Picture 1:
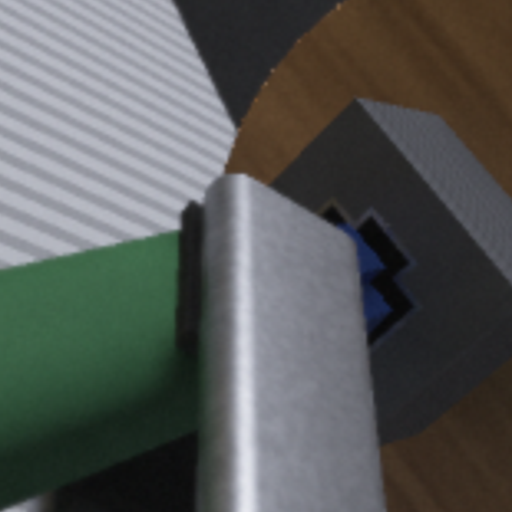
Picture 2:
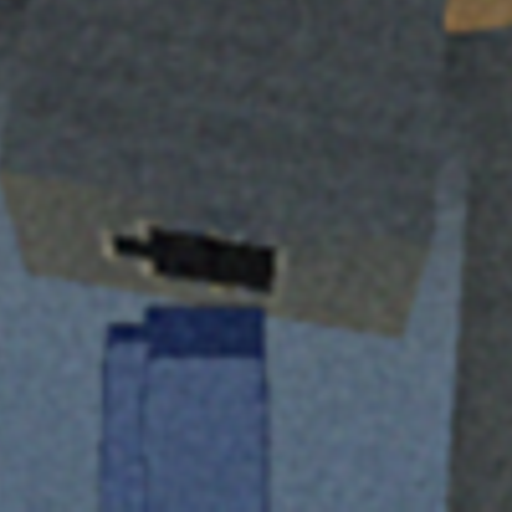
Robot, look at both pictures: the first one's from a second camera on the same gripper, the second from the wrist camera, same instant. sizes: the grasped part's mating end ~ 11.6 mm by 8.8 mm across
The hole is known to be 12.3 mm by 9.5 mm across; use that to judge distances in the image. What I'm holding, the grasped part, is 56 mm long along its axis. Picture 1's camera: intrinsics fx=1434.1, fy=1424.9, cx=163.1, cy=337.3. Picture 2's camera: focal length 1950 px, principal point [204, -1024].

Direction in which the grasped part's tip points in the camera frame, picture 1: [0.58, -0.19, 0.79]
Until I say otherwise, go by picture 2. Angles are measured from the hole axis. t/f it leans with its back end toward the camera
true
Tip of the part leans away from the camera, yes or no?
Yes
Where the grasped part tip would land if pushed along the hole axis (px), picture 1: [345, 282]
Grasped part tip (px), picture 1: [329, 283]
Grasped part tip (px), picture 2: [204, 333]
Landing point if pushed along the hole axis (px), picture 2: [213, 260]
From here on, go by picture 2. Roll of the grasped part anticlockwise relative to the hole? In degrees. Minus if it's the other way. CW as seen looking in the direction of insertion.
0.0
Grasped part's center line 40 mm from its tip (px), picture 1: [38, 376]
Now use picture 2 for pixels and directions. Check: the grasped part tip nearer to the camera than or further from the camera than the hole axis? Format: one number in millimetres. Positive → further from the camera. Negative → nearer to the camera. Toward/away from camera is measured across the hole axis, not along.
-0.2
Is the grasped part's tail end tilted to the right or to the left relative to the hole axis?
Right
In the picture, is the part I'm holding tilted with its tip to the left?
Yes
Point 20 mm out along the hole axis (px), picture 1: [240, 286]
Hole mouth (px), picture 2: [212, 260]
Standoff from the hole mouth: 3.5 mm
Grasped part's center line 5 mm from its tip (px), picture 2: [204, 442]
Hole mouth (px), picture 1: [345, 280]
